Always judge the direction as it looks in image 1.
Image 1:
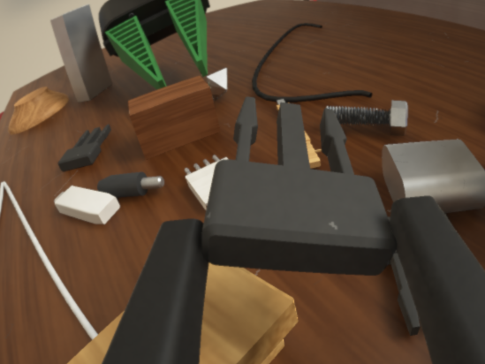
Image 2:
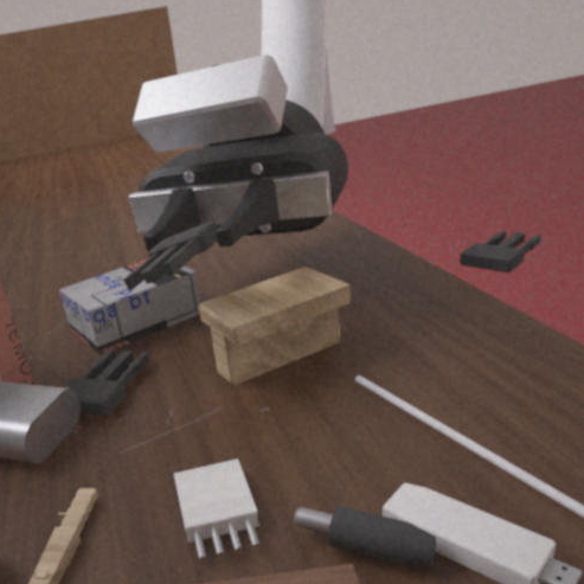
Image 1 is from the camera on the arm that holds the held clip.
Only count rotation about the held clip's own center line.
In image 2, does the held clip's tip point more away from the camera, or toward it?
Toward
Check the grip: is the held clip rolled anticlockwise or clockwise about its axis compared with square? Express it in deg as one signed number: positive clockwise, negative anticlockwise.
15
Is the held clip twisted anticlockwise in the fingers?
No
